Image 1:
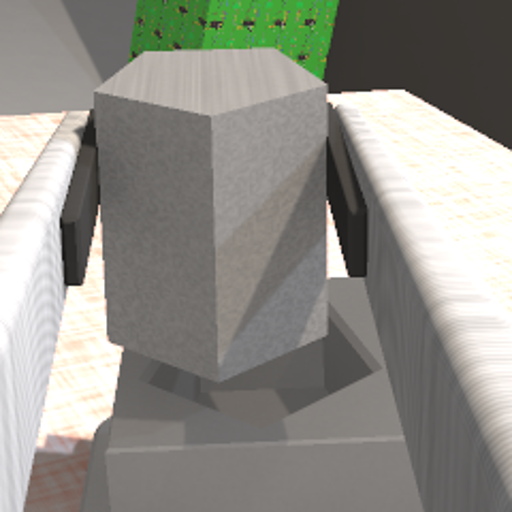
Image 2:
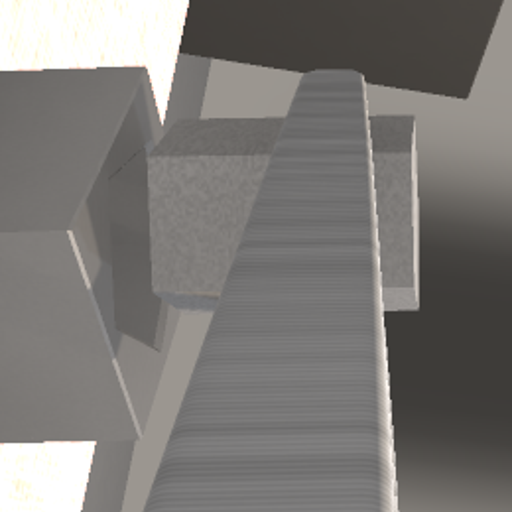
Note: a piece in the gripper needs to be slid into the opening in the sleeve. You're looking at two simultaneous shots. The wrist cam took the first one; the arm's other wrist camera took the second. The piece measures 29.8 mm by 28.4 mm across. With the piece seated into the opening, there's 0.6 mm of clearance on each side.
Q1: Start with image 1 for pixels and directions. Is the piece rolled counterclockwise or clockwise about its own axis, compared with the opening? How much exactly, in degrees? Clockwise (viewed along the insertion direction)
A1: counterclockwise, 2 degrees

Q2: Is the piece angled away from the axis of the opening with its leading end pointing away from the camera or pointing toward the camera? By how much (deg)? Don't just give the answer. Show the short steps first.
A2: If it were straight, the piece would be seen about 59° from end-on
It's seen about 61° from end-on
Its tail end leans 61 - 59 = 2° away from the camera, so its leading end points toward the camera
Final answer: toward, 2 degrees
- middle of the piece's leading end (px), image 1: [216, 320]
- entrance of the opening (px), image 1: [259, 352]
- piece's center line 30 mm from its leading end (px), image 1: [211, 117]
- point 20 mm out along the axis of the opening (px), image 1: [252, 223]
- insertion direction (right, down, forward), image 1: [0.06, 0.95, 0.30]
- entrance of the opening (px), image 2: [145, 248]
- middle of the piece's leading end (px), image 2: [173, 219]
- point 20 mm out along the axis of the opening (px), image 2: [276, 244]
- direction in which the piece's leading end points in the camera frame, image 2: [-1.00, 0.02, -0.01]
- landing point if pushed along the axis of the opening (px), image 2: [135, 220]
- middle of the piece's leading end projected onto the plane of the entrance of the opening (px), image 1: [219, 355]
